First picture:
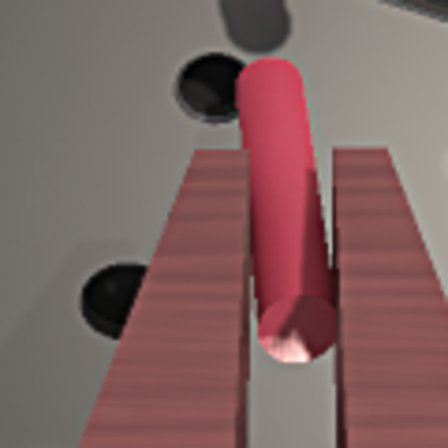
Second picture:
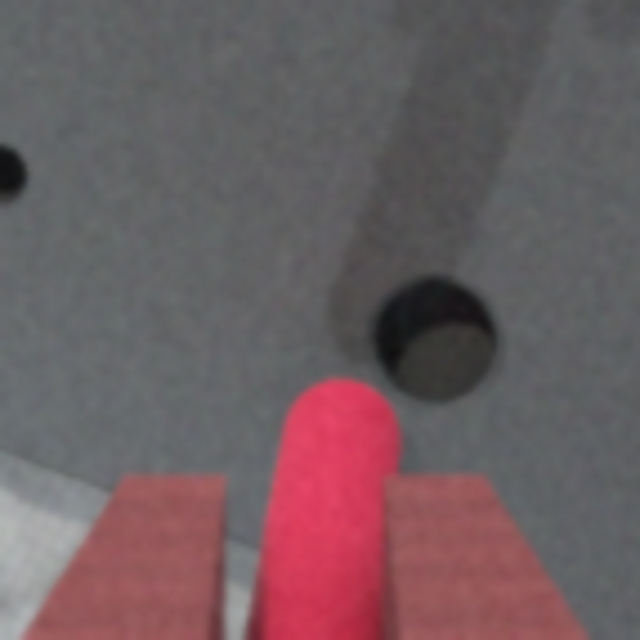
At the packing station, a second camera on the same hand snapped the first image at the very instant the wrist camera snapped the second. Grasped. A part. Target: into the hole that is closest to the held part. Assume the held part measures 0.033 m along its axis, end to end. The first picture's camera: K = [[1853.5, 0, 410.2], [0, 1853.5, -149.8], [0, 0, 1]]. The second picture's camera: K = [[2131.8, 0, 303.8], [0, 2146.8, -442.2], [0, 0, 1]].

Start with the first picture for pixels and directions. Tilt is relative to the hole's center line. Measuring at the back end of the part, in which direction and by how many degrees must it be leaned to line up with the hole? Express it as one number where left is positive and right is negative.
+3°
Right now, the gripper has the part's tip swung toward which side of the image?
Left
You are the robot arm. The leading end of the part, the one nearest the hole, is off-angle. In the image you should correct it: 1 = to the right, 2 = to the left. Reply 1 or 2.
1
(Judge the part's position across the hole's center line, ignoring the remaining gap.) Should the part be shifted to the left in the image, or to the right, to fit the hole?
It should be shifted to the left.
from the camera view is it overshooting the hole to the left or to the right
to the right
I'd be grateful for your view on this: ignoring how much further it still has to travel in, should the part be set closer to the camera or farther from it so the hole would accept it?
farther
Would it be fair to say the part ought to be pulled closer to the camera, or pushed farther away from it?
pushed
